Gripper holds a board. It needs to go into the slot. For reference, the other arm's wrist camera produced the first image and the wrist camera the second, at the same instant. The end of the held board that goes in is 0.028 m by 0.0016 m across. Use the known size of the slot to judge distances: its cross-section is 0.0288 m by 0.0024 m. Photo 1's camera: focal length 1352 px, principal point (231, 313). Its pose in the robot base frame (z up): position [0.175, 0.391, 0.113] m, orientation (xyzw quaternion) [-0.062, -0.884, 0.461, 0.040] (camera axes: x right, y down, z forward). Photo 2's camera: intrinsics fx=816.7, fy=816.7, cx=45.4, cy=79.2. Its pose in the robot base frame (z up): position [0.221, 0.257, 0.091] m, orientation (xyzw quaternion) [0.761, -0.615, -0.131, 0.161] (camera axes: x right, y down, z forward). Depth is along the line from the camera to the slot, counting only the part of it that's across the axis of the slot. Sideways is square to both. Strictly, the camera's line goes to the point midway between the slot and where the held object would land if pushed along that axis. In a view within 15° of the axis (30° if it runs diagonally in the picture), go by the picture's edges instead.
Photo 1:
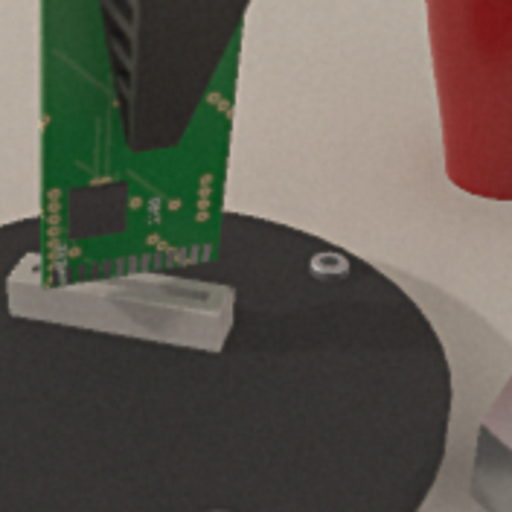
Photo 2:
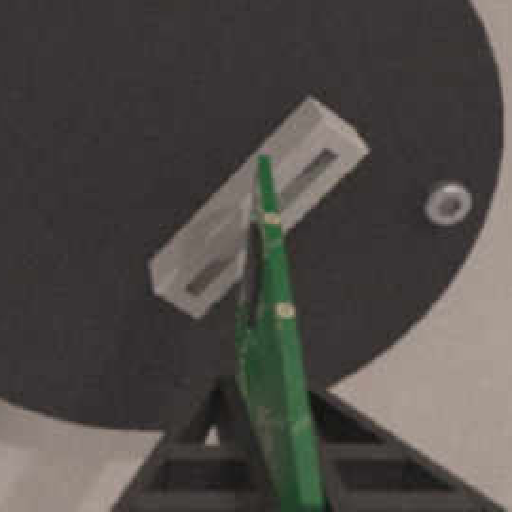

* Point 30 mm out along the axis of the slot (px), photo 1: (112, 106)
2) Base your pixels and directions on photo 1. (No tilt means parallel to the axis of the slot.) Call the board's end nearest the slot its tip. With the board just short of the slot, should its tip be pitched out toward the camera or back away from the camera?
Out toward the camera
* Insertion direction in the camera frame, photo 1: [-0.01, 0.82, 0.57]
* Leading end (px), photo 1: (130, 272)
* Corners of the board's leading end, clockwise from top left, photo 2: (256, 153), (269, 154), (247, 324), (235, 323)
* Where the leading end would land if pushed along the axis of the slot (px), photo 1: (130, 284)
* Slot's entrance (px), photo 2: (258, 225)
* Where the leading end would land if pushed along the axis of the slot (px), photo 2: (248, 234)
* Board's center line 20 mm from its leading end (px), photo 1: (136, 168)
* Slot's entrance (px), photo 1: (119, 281)
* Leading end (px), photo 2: (251, 243)
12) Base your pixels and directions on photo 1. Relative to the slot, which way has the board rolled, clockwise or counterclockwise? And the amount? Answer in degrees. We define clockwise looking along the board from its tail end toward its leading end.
Counterclockwise, 36.4°
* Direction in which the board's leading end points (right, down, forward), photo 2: [0.17, -0.42, 0.89]
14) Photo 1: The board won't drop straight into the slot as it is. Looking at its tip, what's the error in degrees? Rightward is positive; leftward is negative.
-3.8°
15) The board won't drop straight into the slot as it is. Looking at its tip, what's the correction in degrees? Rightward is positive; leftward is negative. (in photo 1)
+3.8°
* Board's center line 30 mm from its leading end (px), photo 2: (268, 419)
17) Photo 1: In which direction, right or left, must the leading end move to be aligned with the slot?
Left
